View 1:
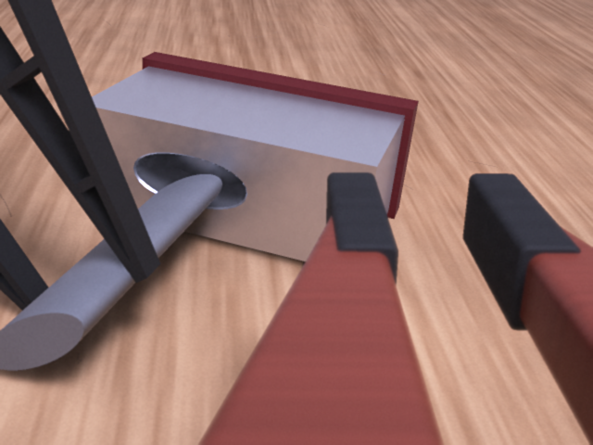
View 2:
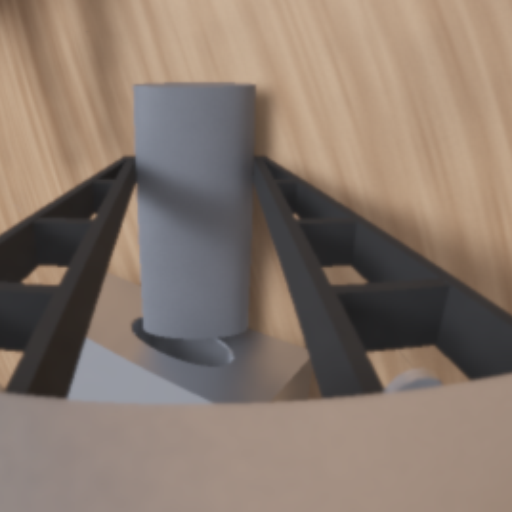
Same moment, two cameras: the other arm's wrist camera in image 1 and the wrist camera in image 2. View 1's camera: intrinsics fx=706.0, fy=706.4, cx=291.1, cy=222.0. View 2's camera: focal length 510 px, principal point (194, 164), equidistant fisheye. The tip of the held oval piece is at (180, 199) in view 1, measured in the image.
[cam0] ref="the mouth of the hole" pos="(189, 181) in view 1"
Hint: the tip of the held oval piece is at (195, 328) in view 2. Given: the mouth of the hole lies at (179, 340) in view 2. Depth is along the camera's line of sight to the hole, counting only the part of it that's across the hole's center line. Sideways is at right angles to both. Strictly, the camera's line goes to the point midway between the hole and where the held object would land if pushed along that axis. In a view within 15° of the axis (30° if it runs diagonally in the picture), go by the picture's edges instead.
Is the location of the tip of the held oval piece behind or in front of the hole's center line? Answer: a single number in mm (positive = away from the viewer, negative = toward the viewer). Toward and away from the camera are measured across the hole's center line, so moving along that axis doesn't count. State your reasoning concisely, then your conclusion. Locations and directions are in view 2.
View 2: tip at (195, 328), hole at (179, 340)
View 1: tip at (180, 199), hole at (189, 181)
Let g be the gap along the axis, d the offset away from view 2's camera, and s the offset to the right in view 2
s ≈ 5.6 mm
In view 2 it looks 3.9 mm out along the axis: 0.82 g + 0.57 d - 0.01 s = 3.9
In view 1 it looks 2.7 mm across the axis (down is positive): 0.98 d - 0.2 s = 2.7
Solving: g = 2.1 mm, d = 3.9 mm
So: 3.9
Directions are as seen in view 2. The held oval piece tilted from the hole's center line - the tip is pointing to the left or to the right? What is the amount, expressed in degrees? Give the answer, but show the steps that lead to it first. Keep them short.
Tip at (195, 328)
50 mm back along its center line: (194, 189)
If it were straight, that would be at (195, 189)
The difference has a component of 0.6 px to the left
At about 3.31 px/mm, that's 0.6 / 3.31 = 0.2 mm
Its back end leans asin(0.2 / 50) = 0° that way
So: 0°
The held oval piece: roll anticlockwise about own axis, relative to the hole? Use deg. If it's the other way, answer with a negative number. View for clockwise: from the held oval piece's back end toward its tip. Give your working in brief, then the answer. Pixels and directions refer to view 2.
Across its tip, its midline runs from (145, 328) to (246, 327)
Matched to the hole, that would run from (157, 312) to (238, 345)
So it's rolled about 37° anticlockwise
So: 37
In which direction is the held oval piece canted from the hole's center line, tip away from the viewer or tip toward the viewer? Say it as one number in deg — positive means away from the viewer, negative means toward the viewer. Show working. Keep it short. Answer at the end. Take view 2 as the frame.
If it were straight, the held oval piece would be seen about 56° from end-on
It's seen about 56° from end-on
Its back end leans 56 - 56 = 0°
So: 0
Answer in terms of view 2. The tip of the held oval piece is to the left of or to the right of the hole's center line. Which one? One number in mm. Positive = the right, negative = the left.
5.6
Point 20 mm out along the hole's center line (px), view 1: (161, 206)
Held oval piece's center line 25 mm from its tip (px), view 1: (145, 233)
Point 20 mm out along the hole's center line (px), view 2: (178, 288)
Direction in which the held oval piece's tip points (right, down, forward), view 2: [0.01, 0.96, 0.26]
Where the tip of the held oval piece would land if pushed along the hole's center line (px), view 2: (195, 333)
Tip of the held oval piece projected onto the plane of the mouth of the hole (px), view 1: (183, 197)
